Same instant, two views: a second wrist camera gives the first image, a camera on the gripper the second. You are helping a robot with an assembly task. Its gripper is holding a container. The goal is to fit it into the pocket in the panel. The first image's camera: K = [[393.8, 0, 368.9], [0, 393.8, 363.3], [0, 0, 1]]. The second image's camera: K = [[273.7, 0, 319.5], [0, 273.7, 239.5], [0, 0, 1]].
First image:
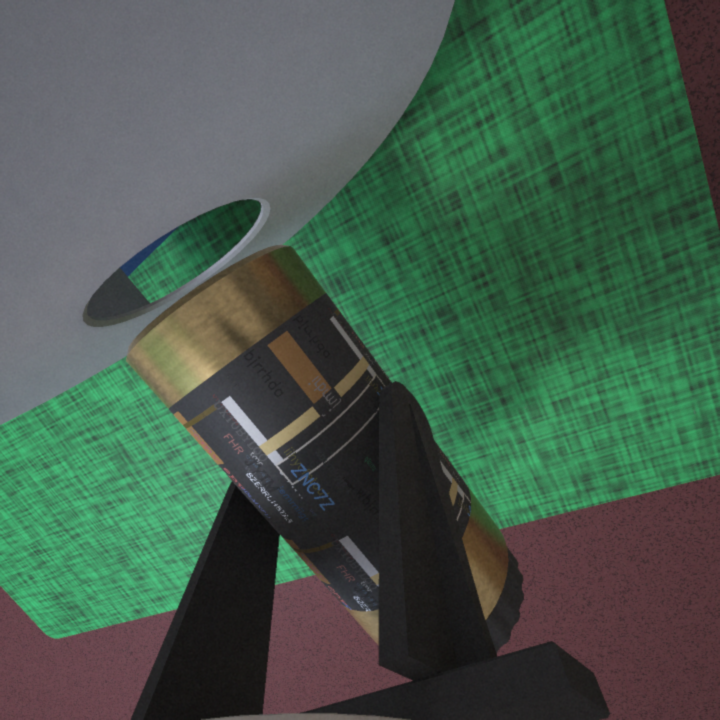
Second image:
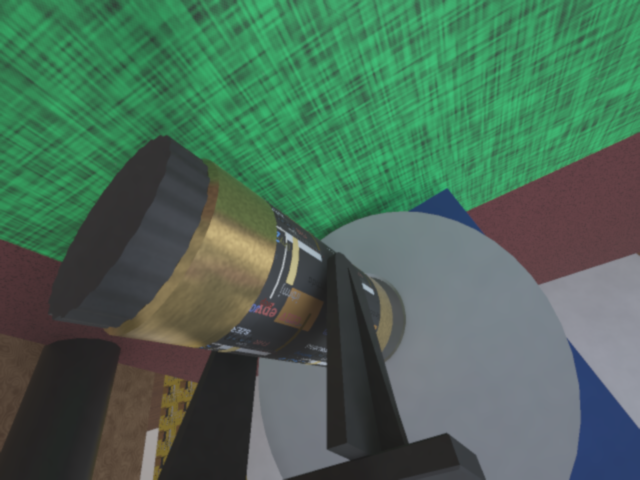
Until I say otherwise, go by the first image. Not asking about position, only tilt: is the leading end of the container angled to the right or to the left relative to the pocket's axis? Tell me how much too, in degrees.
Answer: 0 degrees
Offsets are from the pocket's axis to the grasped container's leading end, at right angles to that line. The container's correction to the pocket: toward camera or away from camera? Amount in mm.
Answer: Away from camera, 3.4 mm.
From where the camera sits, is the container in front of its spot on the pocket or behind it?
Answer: in front
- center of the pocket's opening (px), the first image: (186, 265)
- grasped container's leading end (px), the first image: (212, 299)
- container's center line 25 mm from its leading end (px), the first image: (260, 360)
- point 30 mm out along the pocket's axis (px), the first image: (245, 338)
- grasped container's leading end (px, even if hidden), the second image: (349, 319)
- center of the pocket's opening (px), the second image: (358, 318)
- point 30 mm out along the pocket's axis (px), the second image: (337, 308)
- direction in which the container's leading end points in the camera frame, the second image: [0.56, 0.41, 0.71]
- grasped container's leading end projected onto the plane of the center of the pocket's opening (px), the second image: (358, 323)
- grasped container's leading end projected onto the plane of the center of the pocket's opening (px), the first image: (183, 263)
